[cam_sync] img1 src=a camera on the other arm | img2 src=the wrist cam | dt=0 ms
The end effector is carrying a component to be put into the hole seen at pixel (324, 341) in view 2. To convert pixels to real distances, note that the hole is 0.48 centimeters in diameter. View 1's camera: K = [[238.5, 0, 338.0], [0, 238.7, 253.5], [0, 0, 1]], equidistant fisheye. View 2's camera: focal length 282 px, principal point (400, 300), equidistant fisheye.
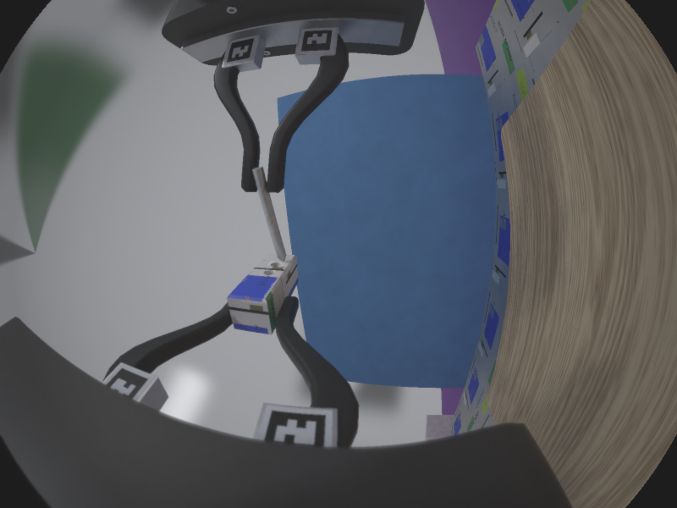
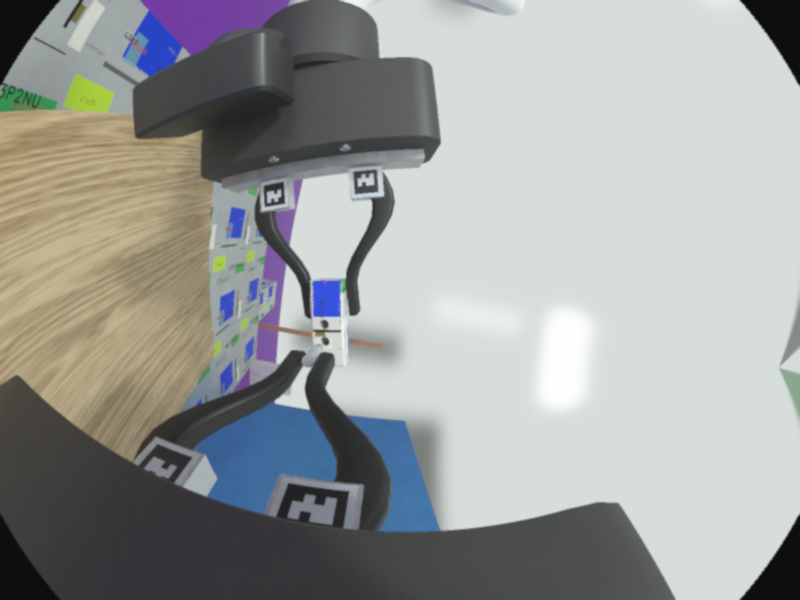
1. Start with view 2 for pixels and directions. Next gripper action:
Swing the component's rear end 8° left and 12° down in the image, pivoting on its leading end. Move the component 2.9 mm right and 2.8 mm up in the image. Then slide it straight in.
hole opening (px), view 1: (275, 264)
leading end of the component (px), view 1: (283, 260)
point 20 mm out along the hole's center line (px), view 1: (272, 222)
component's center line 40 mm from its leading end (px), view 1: (260, 179)
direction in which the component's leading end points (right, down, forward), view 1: [0.14, 0.84, 0.53]
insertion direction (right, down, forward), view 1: [-0.02, 0.93, 0.36]
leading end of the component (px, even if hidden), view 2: (319, 347)
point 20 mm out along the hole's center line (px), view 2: (315, 354)
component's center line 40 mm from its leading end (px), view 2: (309, 359)
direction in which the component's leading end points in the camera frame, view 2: [-0.19, 0.06, 0.98]
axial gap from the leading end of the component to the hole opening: 0.9 mm
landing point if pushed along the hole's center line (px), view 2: (319, 347)
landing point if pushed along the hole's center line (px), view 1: (283, 262)
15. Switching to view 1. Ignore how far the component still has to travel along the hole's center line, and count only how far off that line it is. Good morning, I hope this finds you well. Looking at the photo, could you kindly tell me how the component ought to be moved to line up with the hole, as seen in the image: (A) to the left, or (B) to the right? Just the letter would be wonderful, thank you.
A
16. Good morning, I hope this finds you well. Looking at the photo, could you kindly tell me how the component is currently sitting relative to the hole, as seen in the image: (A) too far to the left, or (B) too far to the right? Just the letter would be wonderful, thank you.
B
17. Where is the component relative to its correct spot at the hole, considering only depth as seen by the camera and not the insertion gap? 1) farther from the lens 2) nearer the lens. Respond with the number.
1
